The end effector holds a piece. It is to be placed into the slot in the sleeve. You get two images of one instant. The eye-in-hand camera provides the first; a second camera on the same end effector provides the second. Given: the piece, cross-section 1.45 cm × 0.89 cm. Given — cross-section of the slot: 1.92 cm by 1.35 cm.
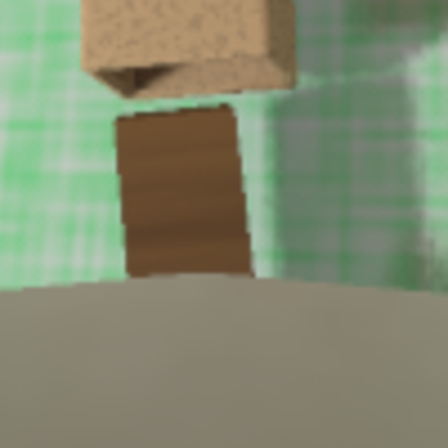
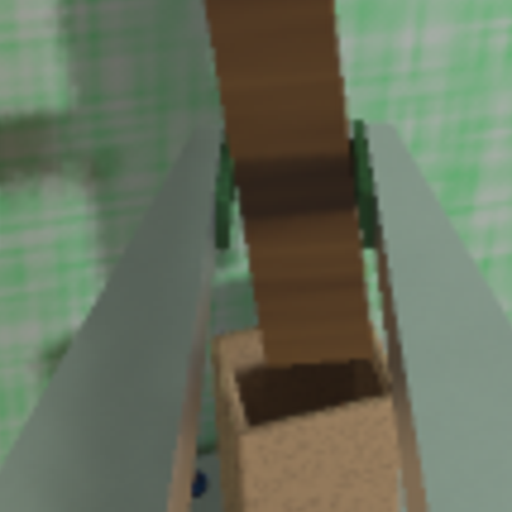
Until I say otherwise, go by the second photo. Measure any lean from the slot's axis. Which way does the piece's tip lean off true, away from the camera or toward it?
Toward
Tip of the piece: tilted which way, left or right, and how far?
5° to the right
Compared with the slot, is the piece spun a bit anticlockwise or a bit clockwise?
clockwise
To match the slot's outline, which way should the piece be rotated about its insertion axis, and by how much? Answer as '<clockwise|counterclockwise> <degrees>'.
counterclockwise 15
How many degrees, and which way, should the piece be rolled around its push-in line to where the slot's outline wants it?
15° counterclockwise.
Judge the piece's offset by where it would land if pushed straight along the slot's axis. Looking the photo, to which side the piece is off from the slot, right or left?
Right
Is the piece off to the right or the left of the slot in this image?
The right
